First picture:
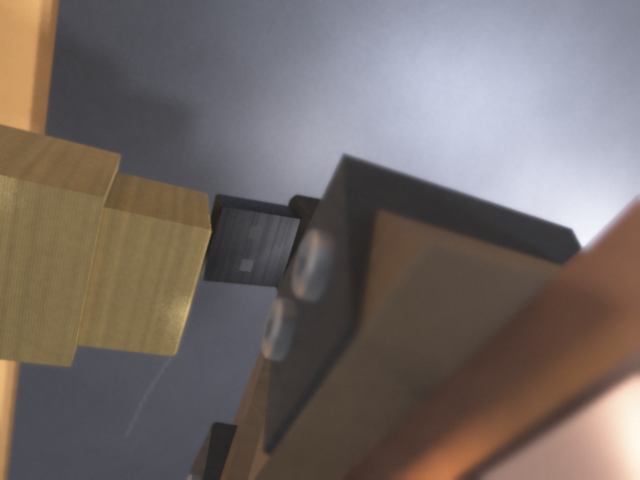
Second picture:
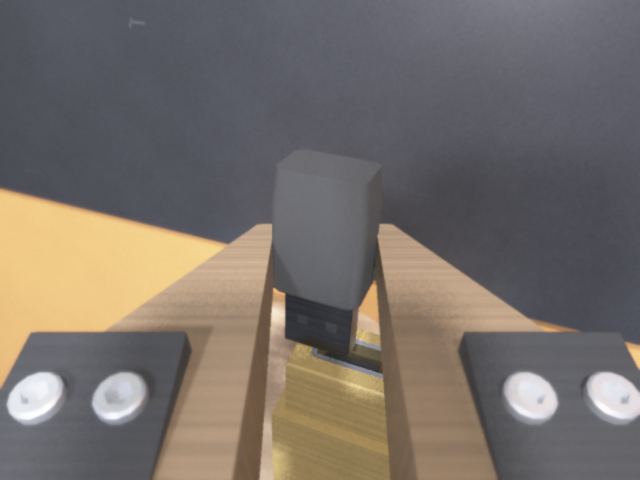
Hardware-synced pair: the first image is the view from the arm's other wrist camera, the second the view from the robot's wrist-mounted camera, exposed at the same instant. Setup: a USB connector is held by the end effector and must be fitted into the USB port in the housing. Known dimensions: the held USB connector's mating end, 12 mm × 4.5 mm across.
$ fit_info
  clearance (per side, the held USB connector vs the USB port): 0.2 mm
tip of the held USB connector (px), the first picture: (209, 237)
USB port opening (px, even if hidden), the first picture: (192, 272)
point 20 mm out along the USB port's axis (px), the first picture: (317, 295)
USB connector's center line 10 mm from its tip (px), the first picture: (274, 245)
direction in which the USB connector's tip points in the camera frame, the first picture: [-0.89, -0.13, -0.44]
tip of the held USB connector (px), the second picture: (320, 340)
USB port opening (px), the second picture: (353, 353)
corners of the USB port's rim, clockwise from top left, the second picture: (325, 334), (390, 354), (384, 374), (315, 353)
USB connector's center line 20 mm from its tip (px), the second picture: (325, 244)
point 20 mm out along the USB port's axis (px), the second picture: (364, 265)
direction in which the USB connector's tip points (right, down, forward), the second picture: [-0.05, 0.86, 0.50]
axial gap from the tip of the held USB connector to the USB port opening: 1 mm
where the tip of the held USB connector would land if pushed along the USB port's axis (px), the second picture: (319, 344)
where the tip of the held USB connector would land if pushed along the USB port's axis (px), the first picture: (203, 236)
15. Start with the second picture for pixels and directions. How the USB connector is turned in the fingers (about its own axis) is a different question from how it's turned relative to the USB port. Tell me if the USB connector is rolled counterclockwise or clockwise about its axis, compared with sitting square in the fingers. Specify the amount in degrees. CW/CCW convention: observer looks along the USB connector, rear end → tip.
clockwise, 21°
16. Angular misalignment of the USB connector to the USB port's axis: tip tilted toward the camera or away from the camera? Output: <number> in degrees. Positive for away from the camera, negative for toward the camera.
-6
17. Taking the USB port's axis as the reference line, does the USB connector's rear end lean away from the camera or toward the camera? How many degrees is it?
away, 6°
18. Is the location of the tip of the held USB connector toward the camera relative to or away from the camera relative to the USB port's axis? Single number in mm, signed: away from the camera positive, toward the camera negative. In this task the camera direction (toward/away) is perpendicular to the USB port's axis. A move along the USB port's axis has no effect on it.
1
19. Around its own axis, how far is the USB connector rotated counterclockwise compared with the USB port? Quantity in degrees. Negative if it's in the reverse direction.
-1
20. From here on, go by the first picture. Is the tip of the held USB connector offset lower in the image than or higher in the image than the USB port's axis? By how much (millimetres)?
higher, 5 mm
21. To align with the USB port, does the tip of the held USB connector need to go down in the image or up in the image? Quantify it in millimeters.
down, 5 mm
